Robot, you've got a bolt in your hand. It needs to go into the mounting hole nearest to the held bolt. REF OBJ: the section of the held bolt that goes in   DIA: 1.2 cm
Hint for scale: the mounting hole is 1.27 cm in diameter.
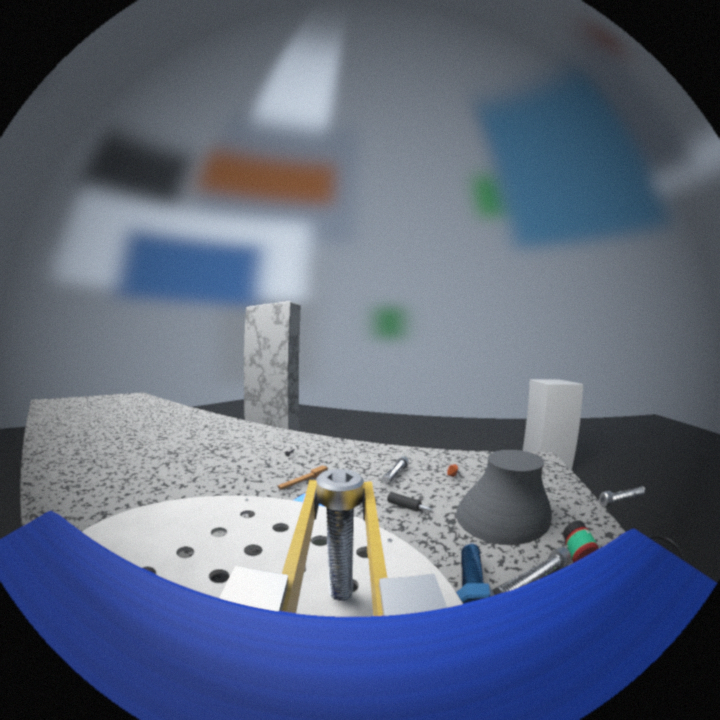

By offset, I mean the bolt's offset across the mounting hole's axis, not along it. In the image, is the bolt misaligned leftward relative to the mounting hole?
Yes
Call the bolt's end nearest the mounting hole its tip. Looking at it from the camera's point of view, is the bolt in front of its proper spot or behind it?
front
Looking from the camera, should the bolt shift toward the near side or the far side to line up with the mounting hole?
Far side
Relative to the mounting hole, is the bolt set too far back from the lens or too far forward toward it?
Too far forward toward the lens, 7.9 mm.
